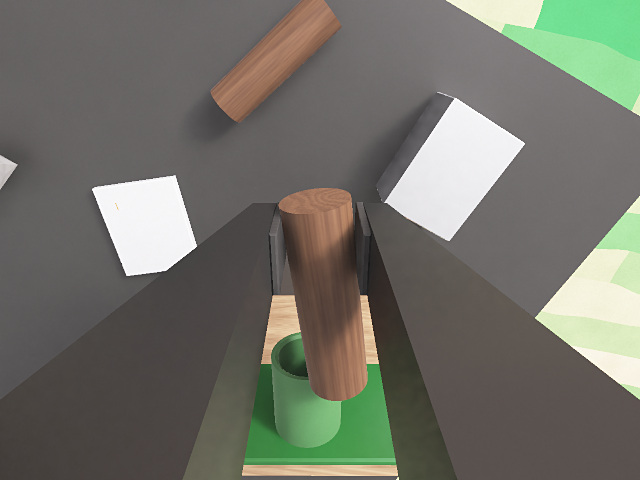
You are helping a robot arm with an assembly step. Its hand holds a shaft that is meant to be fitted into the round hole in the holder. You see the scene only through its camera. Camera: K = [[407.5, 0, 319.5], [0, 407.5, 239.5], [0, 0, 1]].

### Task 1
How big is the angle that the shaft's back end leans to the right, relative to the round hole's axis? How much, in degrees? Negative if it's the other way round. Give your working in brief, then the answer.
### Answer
Tip at (338, 378)
50 mm back along its center line: (321, 247)
If it were straight, that would be at (341, 245)
The difference has a component of 20.7 px to the left
At about 3.48 px/mm, that's 20.7 / 3.48 = 5.9 mm
Its back end leans asin(5.9 / 50) = 7° that way, so its tip points to the right
So: -7
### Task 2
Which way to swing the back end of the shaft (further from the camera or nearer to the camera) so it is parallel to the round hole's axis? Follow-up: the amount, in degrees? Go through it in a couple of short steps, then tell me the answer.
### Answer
If it were straight, the shaft would be seen about 46° from end-on
It's seen about 46° from end-on
Its back end leans 46 - 46 = 0°
So: 0°
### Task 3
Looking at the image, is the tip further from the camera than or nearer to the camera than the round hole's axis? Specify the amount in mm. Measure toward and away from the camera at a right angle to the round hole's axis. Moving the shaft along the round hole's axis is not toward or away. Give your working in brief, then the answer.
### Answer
Tip at (338, 378), round hole at (306, 353)
Gap along the axis ≈ 1.3 mm
Pushed straight in, it lands at (338, 381)
Its miss has a component of 27.0 px nearer to the camera
Scale that way ≈ 1.98 px/mm
Offset = 27.0 / 1.98 = 13.6 mm
So: 13.6 mm nearer
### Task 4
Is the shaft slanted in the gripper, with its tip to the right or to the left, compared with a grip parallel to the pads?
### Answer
Right
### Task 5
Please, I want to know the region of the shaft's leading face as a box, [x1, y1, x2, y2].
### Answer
[309, 357, 367, 401]
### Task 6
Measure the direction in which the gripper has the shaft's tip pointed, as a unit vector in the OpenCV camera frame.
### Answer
[0.12, 0.90, 0.43]
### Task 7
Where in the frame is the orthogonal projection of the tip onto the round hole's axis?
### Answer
(306, 350)
